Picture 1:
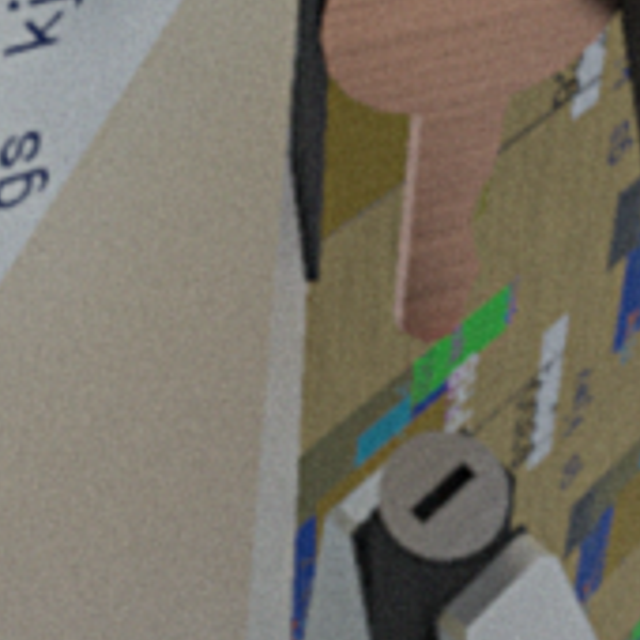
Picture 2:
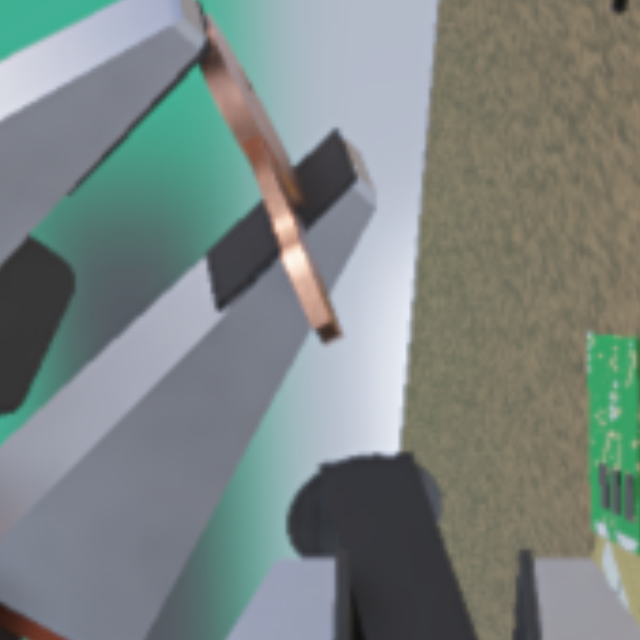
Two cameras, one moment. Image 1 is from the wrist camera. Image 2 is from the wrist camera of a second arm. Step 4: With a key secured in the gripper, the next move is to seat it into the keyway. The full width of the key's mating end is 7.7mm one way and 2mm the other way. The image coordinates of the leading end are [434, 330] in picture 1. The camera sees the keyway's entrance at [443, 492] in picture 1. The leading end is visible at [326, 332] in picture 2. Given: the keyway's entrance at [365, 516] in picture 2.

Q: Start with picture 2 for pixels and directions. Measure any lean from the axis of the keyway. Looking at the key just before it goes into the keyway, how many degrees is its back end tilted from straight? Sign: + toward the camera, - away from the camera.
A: +3°
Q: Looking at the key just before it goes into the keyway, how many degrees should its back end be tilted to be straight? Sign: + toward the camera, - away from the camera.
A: -3°
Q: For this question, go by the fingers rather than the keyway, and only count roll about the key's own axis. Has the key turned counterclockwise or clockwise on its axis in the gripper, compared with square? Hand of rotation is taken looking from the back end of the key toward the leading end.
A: Counterclockwise
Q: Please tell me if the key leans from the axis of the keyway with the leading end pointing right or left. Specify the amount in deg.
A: Right, 2 degrees
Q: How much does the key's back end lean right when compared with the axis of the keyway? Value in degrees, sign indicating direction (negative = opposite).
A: -2
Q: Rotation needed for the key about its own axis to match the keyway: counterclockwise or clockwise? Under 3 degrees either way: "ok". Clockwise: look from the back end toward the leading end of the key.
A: Counterclockwise
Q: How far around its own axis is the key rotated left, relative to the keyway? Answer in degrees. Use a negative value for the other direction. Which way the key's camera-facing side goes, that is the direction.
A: 24
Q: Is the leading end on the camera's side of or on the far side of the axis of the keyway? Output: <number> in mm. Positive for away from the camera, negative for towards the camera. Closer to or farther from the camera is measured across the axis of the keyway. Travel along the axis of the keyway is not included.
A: 0.5
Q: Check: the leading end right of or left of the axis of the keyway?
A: Right
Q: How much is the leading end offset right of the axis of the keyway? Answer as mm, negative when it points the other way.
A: 1.6
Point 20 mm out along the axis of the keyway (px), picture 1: [446, 390]
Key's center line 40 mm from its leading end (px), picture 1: [470, 38]
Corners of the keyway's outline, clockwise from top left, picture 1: [408, 510], [463, 460], [477, 475], [423, 526]
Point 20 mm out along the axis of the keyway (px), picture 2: [324, 382]
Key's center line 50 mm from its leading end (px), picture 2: [241, 99]
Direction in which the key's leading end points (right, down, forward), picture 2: [0.24, 0.65, -0.72]
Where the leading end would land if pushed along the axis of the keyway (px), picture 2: [384, 514]
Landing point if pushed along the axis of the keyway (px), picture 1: [431, 481]
